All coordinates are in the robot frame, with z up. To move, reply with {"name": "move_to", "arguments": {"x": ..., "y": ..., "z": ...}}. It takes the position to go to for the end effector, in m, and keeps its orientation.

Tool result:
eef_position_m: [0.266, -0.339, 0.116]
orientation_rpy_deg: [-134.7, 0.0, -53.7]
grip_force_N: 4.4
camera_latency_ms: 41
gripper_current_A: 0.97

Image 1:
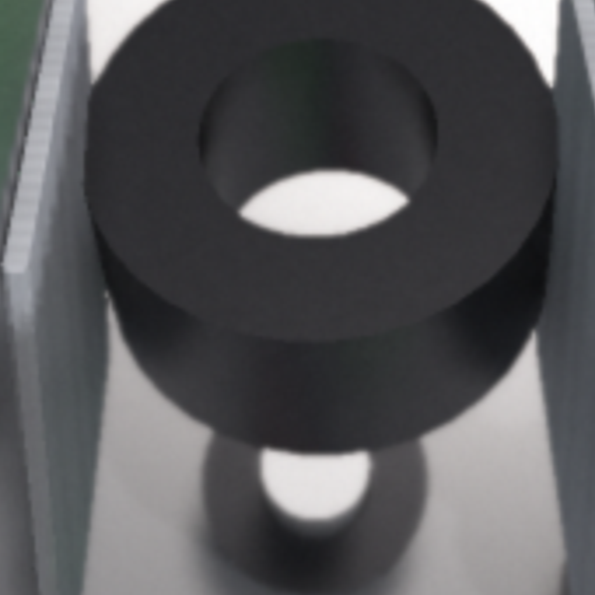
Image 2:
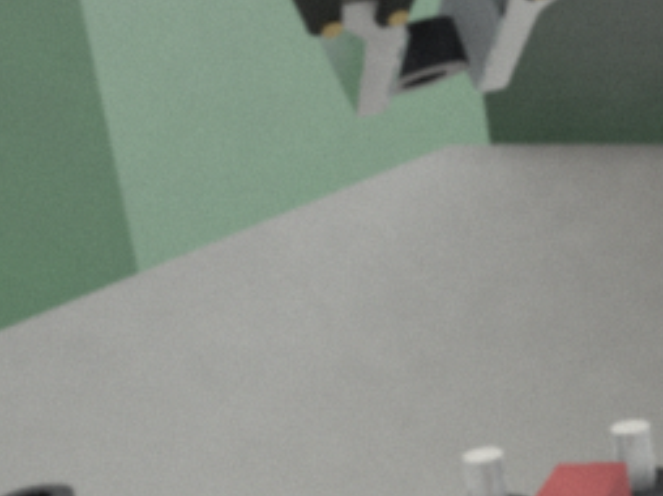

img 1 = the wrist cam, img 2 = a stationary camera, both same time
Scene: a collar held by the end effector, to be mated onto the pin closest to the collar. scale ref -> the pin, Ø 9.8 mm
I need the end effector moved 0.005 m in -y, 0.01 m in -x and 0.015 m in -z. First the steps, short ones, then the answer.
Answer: Now at [0.266, -0.339, 0.116]
Move by [-0.010, -0.005, -0.015]
x: 0.266 - 0.010 = 0.256
y: -0.339 - 0.005 = -0.344
z: 0.116 - 0.015 = 0.101
So: {"name": "move_to", "arguments": {"x": 0.256, "y": -0.344, "z": 0.101}}
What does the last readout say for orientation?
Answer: [-134.7, 0.0, -53.7]
